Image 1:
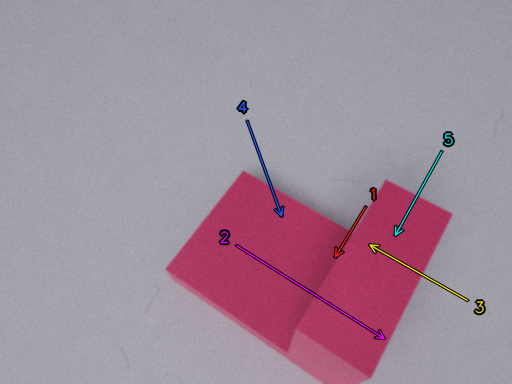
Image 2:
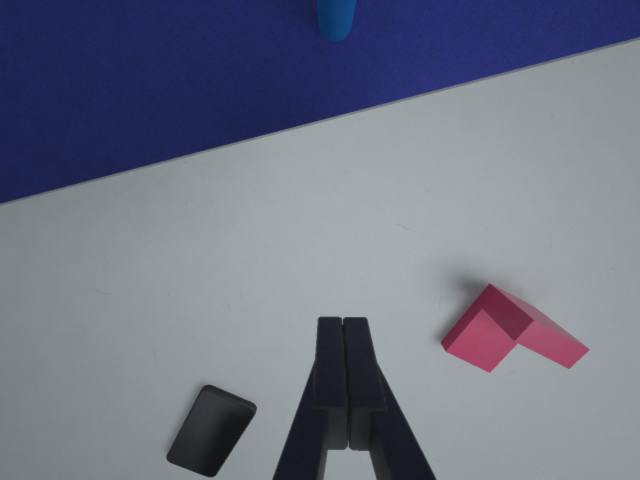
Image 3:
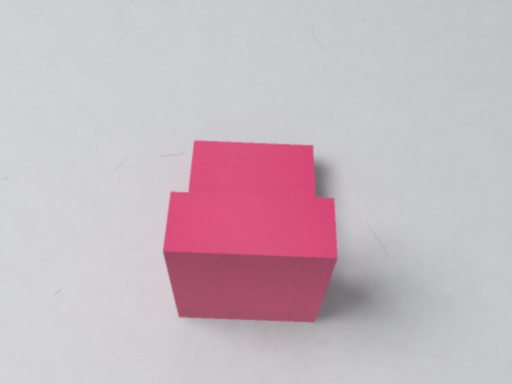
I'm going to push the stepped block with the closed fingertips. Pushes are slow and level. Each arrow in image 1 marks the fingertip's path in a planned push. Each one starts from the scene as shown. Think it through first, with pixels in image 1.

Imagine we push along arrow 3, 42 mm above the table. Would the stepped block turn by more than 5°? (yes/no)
Center of mass: [319, 279]
Path: [467, 300] to [370, 245]
Looking along the push, its line passes 13 mm right of the center of mass.
Pushing on the right turns it counterclockwise.
Answer: yes

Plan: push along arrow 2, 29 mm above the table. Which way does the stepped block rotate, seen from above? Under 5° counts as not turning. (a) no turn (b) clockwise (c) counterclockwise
Center of mass: [319, 279]
Path: [236, 245] to [384, 338]
Looking along the push, its line passes 8 mm right of the center of mass.
Pushing on the right turns it counterclockwise.
Answer: c

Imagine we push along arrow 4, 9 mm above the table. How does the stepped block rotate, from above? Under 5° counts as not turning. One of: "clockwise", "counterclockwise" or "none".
Center of mass: [319, 279]
Path: [247, 121] to [281, 215]
Looking along the push, its line passes 3 mm right of the center of mass.
The fingertip meets that side 50° from head-on, so it slides along it, and the force ends up right of the center of mass.
That turns it counterclockwise.
Answer: counterclockwise
